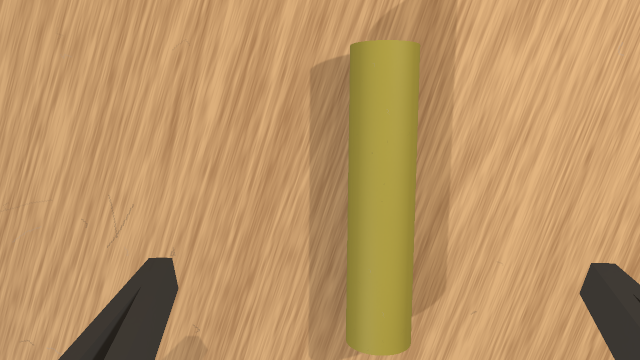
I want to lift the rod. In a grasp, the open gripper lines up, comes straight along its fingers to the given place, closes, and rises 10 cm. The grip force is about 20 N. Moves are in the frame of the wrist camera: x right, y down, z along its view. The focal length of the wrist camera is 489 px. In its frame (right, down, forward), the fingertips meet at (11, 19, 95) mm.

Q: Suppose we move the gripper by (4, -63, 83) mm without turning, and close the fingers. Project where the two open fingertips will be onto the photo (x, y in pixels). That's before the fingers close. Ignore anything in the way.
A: (253, 57) and (470, 58)

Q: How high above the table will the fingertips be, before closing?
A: 23 mm

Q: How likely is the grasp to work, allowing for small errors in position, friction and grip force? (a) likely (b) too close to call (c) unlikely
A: c

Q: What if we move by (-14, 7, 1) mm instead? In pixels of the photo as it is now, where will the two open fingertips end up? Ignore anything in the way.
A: (108, 307) and (511, 312)

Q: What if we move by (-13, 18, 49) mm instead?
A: (181, 304) and (451, 307)
